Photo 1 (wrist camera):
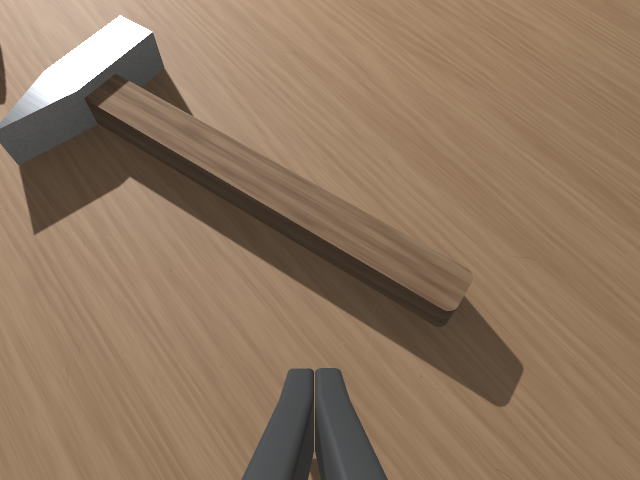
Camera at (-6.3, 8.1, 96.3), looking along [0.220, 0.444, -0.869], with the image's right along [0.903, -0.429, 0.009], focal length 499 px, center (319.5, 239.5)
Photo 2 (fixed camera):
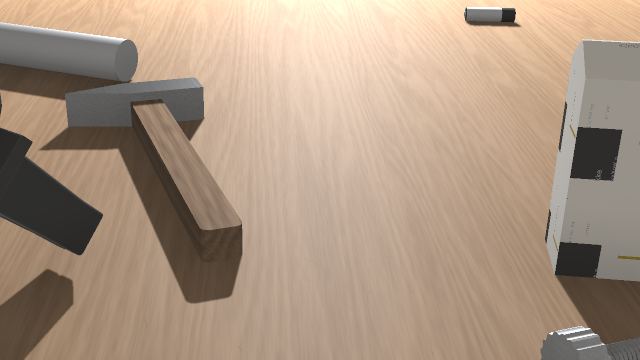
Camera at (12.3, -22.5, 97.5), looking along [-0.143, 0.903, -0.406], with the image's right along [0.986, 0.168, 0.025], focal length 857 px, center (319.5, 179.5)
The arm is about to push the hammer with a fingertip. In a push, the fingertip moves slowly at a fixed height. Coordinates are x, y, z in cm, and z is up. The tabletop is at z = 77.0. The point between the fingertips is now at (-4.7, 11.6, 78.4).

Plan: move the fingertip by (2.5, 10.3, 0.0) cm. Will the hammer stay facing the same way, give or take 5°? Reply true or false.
false

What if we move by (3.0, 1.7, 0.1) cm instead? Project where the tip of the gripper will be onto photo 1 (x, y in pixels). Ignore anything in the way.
(366, 320)

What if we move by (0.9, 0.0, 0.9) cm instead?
(337, 380)
